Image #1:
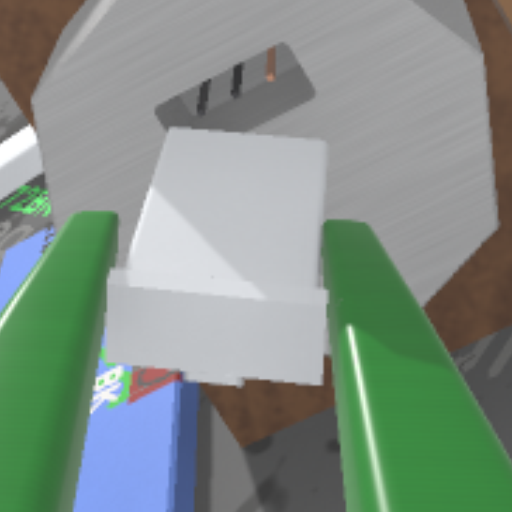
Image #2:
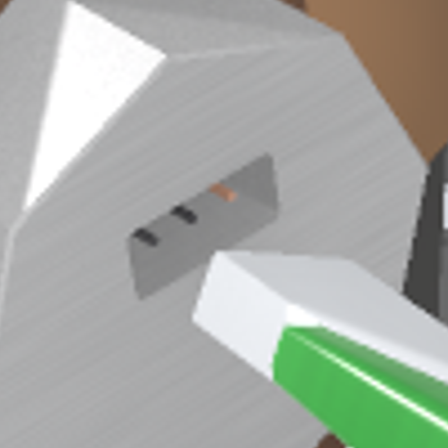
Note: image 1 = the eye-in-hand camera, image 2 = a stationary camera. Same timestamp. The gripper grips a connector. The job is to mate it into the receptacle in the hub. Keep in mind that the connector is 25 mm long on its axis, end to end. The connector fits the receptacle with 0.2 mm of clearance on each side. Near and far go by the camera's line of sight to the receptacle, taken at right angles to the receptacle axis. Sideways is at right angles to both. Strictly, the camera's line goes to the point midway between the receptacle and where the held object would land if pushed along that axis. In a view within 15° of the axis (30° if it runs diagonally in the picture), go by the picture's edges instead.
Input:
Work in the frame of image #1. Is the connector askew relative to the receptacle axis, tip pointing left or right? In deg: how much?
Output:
3 deg right

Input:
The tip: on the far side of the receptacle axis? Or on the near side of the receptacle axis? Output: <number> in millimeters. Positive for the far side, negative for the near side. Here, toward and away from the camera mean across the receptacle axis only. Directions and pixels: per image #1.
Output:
2.2

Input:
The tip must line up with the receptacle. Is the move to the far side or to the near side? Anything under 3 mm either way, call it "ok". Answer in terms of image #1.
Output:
ok

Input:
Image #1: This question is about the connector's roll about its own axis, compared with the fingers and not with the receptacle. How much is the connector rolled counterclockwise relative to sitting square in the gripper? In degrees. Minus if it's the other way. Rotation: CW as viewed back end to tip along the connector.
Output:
0

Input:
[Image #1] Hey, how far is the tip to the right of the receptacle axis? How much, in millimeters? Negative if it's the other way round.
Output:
1.7

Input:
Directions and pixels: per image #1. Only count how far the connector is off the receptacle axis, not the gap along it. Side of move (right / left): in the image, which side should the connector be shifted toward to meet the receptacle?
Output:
Left

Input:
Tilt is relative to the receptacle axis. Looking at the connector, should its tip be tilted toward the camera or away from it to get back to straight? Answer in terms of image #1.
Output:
away

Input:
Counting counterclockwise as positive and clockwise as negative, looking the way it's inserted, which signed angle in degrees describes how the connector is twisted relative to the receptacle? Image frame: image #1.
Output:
-32°

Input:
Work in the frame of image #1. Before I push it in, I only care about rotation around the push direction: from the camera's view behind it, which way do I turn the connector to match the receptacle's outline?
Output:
Counterclockwise

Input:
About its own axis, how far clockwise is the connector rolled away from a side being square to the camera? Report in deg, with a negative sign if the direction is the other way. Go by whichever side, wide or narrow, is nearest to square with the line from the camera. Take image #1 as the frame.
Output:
-8
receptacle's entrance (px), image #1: [234, 102]
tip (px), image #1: [246, 162]
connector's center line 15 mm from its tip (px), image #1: [228, 257]
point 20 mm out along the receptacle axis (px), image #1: [223, 208]
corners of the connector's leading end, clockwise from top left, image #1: [168, 125], [328, 138], [325, 200], [166, 185]
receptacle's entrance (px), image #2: [204, 226]
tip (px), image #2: [271, 289]
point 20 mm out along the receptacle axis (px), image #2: [360, 322]
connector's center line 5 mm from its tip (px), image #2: [306, 315]
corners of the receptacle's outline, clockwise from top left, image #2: [125, 236], [271, 149], [281, 216], [137, 303]
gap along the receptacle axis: 8.0 mm
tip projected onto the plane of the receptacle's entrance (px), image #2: [210, 251]
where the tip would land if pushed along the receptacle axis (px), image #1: [249, 123]
